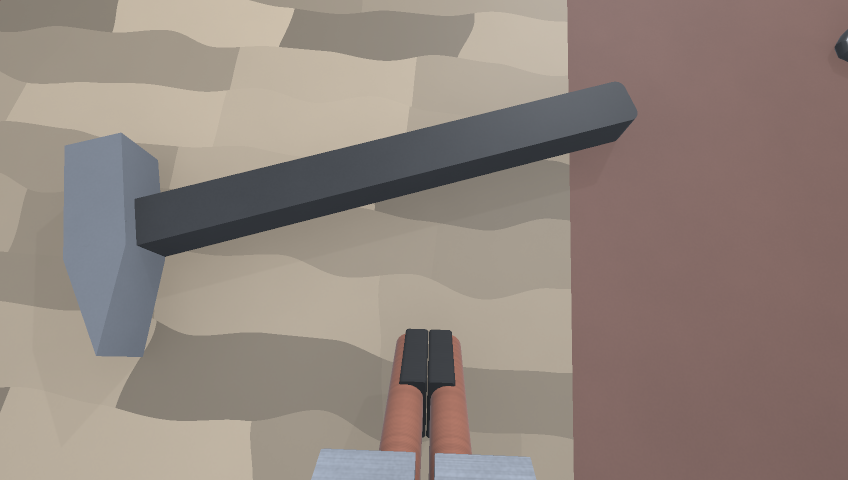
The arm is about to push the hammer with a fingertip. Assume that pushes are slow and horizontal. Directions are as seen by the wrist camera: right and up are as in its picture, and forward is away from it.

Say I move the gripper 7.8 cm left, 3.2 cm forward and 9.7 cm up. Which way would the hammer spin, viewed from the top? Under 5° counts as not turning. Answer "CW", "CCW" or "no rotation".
CCW

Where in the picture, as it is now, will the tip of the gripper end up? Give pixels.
(245, 108)
